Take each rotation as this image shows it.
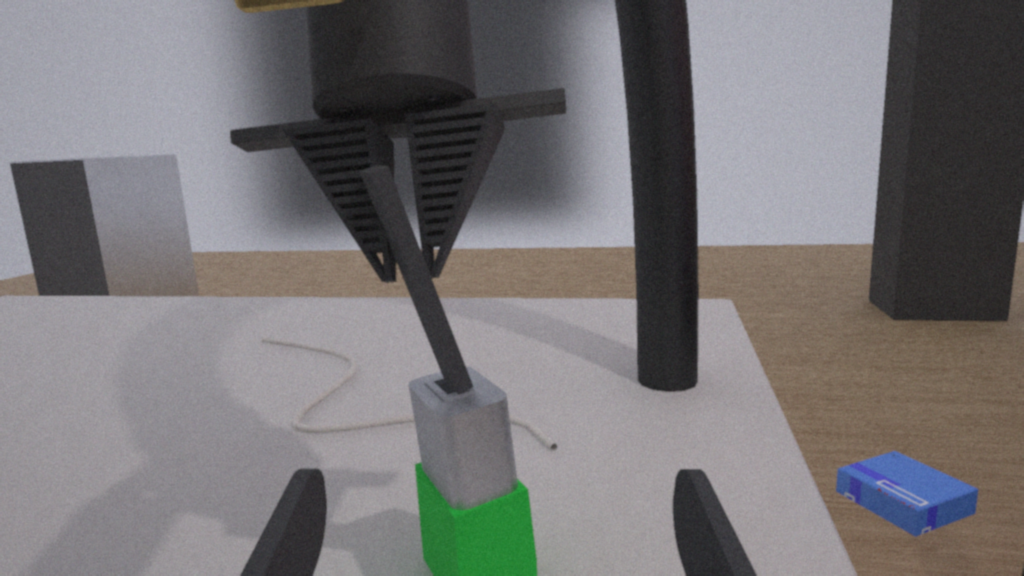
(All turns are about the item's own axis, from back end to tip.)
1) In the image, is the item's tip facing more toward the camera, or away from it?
away
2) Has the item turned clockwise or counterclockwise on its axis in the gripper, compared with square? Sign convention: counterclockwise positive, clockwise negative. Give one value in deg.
+30
